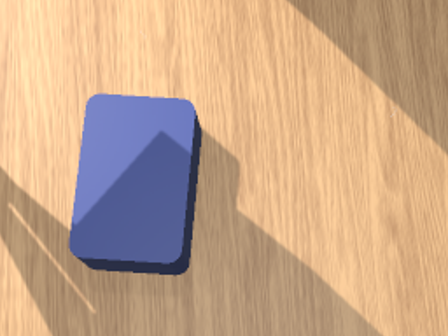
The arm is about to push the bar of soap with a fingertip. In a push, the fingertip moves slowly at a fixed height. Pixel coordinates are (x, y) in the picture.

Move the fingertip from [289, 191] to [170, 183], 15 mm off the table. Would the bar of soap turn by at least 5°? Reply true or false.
false

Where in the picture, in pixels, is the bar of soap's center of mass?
[138, 185]
